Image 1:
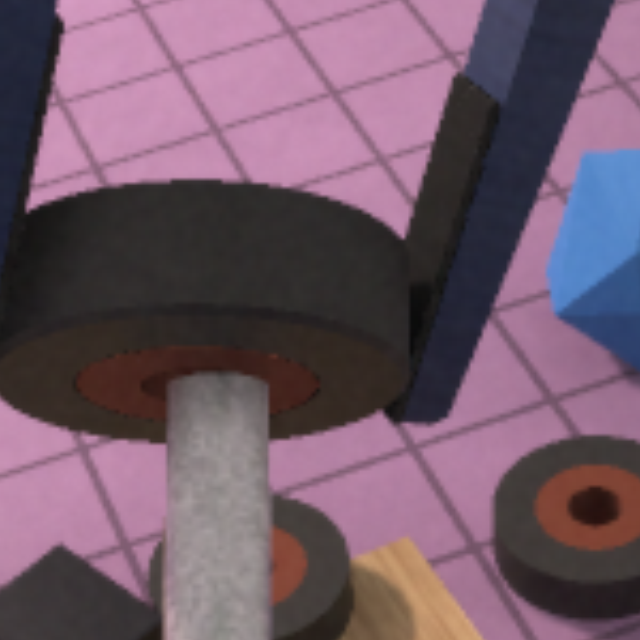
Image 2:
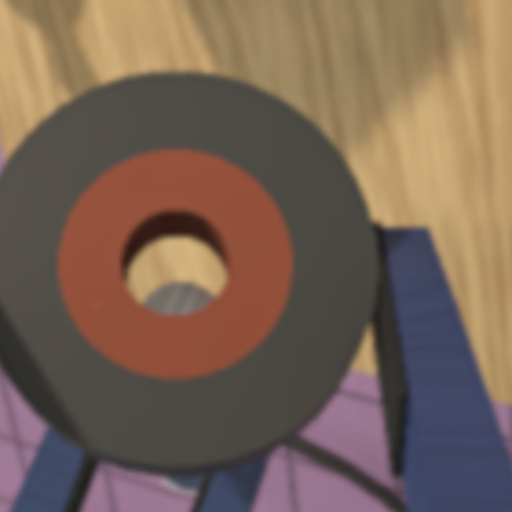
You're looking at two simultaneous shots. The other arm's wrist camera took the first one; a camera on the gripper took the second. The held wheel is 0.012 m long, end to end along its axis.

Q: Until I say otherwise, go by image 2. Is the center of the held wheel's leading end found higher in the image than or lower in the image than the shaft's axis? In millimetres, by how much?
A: higher, 4.0 mm
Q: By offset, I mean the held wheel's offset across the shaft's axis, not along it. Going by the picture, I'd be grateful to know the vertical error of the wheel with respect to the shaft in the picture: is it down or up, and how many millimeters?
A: Up, 4.0 mm
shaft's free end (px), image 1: [217, 389]
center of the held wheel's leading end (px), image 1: [197, 386]
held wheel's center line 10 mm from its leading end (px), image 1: [197, 289]
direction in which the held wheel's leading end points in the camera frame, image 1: [0.00, 0.98, -0.19]
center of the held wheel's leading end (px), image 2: [177, 286]
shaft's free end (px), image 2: [181, 325]
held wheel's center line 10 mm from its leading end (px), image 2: [175, 266]
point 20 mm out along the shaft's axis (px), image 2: [177, 288]
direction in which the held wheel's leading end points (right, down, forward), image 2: [0.03, 0.27, 0.96]
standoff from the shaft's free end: 1.4 mm
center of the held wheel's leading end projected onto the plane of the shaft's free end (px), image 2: [177, 289]
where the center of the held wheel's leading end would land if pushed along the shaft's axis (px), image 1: [197, 400]
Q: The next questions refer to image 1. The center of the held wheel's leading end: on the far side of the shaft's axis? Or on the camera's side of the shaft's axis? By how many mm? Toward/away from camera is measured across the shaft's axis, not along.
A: far side, 3.6 mm
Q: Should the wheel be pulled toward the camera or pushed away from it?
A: pulled
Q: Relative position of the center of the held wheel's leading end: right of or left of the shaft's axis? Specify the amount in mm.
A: left, 1.9 mm
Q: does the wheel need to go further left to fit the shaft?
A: no
